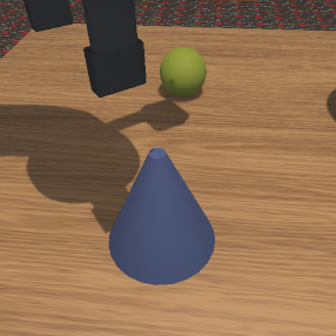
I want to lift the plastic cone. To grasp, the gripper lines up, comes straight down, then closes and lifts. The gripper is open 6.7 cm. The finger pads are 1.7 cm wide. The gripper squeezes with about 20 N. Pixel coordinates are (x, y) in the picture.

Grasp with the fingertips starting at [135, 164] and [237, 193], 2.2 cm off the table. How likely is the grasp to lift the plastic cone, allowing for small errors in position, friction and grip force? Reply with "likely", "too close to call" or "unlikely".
unlikely
